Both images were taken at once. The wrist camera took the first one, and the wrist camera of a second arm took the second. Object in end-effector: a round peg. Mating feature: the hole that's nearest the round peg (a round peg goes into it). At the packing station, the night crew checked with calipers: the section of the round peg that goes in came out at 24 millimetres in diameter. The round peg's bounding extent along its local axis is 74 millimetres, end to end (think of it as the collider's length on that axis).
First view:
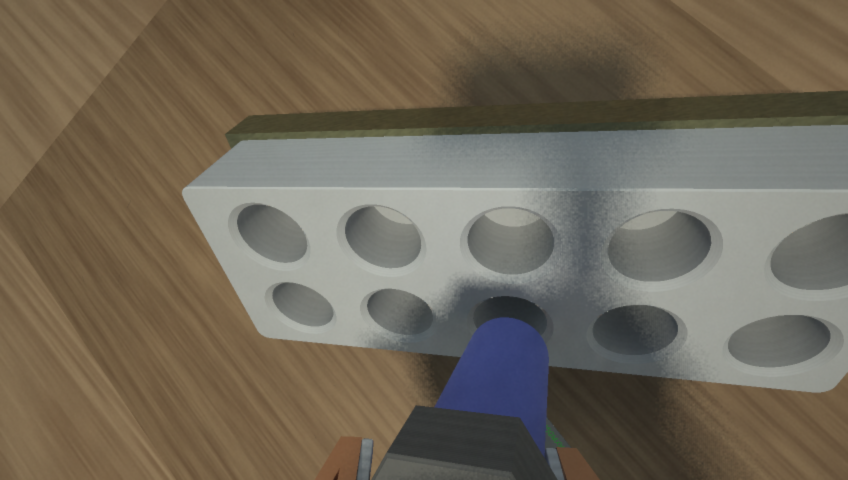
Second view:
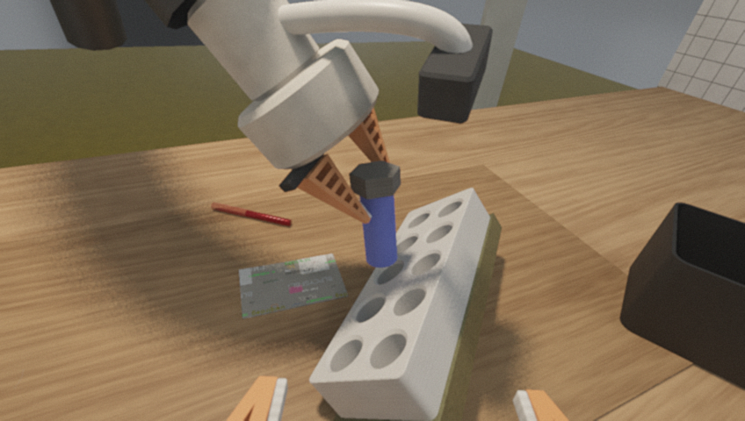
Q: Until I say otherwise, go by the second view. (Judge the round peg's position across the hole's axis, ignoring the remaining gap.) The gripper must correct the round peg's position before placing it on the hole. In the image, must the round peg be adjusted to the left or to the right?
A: To the left
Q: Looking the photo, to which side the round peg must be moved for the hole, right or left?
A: Left
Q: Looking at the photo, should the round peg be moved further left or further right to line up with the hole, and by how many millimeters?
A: Further left, 1 mm
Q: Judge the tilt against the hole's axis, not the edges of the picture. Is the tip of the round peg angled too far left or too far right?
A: Too far left
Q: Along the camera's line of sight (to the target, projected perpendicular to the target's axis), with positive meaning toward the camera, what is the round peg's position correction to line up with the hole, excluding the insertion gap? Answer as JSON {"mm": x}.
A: {"mm": -2}
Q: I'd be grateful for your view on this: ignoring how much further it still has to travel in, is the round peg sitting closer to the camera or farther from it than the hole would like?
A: closer
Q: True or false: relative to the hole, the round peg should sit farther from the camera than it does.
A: True
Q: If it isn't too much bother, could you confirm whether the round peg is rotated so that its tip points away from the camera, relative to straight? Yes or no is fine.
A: Yes
